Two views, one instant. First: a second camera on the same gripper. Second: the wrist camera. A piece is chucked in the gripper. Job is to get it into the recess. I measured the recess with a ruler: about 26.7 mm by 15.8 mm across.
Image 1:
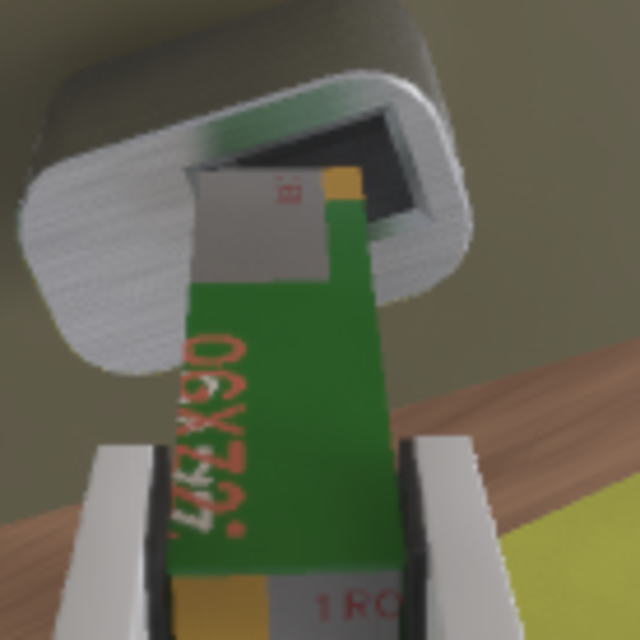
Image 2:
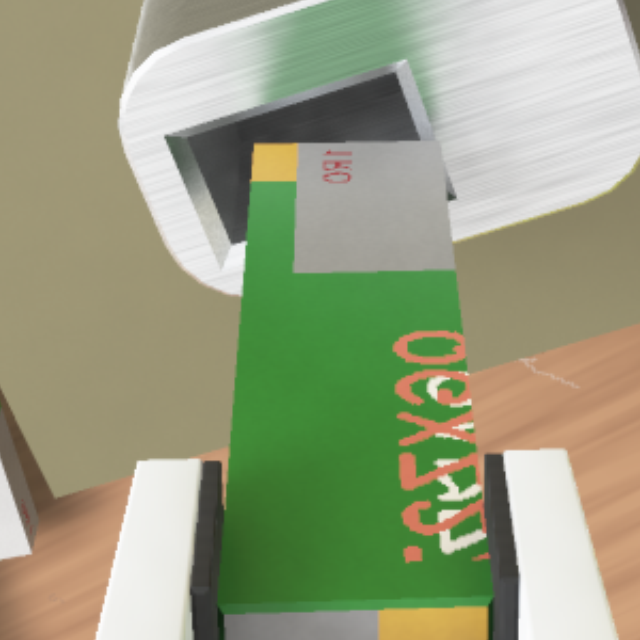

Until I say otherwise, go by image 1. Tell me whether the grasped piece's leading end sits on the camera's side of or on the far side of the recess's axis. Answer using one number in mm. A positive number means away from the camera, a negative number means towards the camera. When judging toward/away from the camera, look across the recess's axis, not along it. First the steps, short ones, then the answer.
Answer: Image 1: tip at x=279, y=203, recess at x=310, y=195
Image 2: tip at x=348, y=182, recess at x=312, y=167
Let g be the gap along the axis, d the offset away from image 1's camera, and s the offset to the right in image 1
s ≈ -4.3 mm
In image 1 it looks 0.8 mm out along the axis: 0.46 g + 0.89 d + 0.02 s = 0.8
In image 2 it looks 1.7 mm out along the axis: 0.46 g - 0.89 d + 0.05 s = 1.7
Solving: g = 3.0 mm, d = -0.6 mm
Answer: -0.6
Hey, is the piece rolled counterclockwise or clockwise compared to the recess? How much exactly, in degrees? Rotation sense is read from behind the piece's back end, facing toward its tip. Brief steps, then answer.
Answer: Across its tip, its midline runs from x=203, y=205 to x=355, y=202
Matched to the recess, that would run from x=208, y=225 to x=351, y=181
So it's rolled about 18° clockwise
Answer: Clockwise, 18°
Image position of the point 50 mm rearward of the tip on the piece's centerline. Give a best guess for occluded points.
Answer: x=283, y=412
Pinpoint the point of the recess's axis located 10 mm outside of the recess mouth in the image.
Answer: x=312, y=230
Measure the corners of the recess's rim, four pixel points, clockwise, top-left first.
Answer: x=201, y=176, x=384, y=119, x=417, y=215, x=239, y=269
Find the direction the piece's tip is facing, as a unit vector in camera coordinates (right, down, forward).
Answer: [-0.05, -0.40, 0.92]
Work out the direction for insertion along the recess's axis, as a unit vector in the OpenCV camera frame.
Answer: [-0.05, -0.40, 0.92]
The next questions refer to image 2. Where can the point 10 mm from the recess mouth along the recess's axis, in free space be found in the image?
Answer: x=311, y=206
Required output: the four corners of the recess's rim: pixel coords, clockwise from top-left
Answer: x=185, y=144, x=396, y=78, x=436, y=190, x=230, y=253
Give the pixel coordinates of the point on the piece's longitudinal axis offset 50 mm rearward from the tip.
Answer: x=352, y=423
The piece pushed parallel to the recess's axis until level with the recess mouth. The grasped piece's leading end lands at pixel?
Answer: x=347, y=170
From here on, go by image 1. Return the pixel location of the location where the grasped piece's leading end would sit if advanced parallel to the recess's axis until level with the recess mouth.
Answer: x=279, y=193
